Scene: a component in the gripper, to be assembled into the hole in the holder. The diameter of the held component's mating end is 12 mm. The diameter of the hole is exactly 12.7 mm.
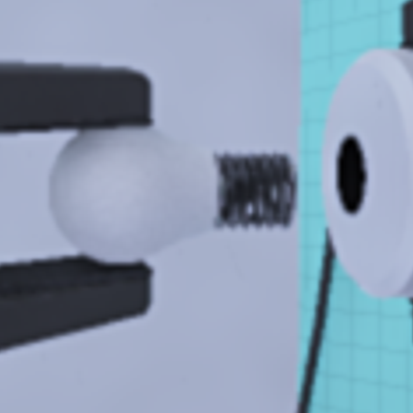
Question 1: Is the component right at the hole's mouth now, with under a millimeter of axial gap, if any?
No

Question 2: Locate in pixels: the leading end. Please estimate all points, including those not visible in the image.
[288, 190]

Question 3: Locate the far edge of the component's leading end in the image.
[278, 190]

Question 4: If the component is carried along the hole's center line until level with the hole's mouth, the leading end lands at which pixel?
[349, 189]

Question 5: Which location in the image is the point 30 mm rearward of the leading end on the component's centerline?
[87, 191]

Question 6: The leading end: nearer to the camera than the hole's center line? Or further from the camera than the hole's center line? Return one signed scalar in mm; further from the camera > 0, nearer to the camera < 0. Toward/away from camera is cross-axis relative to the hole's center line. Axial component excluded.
0.3

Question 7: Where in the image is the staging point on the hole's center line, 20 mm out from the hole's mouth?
[224, 178]

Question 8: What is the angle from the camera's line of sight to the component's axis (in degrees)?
74 deg

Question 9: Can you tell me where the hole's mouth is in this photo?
[350, 175]

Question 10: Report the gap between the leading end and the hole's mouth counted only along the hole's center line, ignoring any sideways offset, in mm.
10.0 mm
